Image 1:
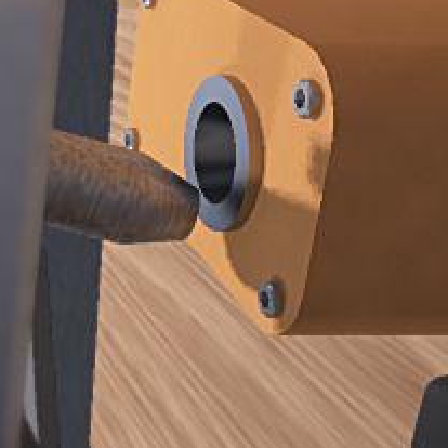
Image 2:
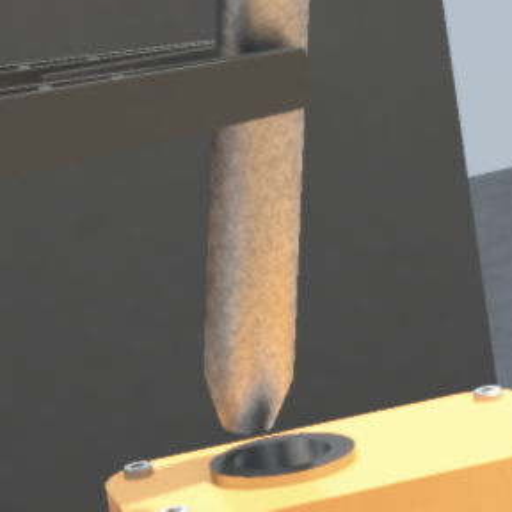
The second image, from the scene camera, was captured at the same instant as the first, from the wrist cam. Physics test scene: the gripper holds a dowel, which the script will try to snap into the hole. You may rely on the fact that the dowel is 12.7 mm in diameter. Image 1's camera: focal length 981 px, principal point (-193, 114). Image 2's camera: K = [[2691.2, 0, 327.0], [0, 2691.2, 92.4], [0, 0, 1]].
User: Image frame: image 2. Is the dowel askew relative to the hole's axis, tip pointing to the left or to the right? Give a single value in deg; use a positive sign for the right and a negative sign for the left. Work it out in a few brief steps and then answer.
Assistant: Tip at (246, 422)
50 mm back along its center line: (258, 92)
If it were straight, that would be at (193, 80)
The difference has a component of 62.5 px to the right
At about 7.22 px/mm, that's 62.5 / 7.22 = 8.7 mm
Its tail end leans asin(8.7 / 50) = 10° that way, so its tip points to the left
Answer: -10
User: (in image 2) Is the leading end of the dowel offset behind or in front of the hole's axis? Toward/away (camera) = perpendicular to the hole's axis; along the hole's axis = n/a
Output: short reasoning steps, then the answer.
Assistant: Image 2: tip at (246, 422), hole at (282, 454)
Image 1: tip at (188, 213), hole at (213, 152)
Let g be the gap along the axis, d the offset away from image 2's camera, and s the offset to the right in image 2
s ≈ -4.3 mm
In image 2 it looks 5.2 mm out along the axis: 0.96 g + 0.27 d = 5.2
In image 1 it looks 8.1 mm across the axis (down is positive): 0.84 d - 0.55 s = 8.1
Solving: g = 3.5 mm, d = 6.8 mm
Answer: Behind
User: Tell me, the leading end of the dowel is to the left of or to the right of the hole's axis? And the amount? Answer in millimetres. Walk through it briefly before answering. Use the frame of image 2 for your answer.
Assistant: Tip at (246, 422), hole at (282, 454)
Gap along the axis ≈ 3.4 mm
Pushed straight in, it lands at (250, 446)
Its miss has a component of 30.2 px to the left
Scale that way ≈ 7.05 px/mm
Offset = 30.2 / 7.05 = 4.3 mm
Answer: Left, 4.3 mm
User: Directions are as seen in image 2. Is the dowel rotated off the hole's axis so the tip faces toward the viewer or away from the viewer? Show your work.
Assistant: If it were straight, the dowel would be seen about 75° from end-on
It's seen about 64° from end-on
Its tail end leans 75 - 64 = 11° toward the viewer, so its tip points away from the viewer
Answer: Away
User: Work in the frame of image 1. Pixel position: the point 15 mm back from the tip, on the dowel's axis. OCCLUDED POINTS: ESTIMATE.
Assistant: (78, 184)
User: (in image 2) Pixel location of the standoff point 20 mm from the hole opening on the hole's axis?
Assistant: (261, 316)
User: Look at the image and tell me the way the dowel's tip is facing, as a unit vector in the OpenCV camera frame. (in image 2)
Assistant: [-0.04, 0.94, 0.33]
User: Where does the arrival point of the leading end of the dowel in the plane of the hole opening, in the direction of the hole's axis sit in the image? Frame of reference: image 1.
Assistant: (213, 213)
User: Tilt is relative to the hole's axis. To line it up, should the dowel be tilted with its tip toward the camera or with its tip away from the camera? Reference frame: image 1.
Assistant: Tilt it 2° with its tip away from the camera.
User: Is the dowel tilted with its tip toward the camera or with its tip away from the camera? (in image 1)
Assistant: It's tilted 2° with its tip toward the camera.
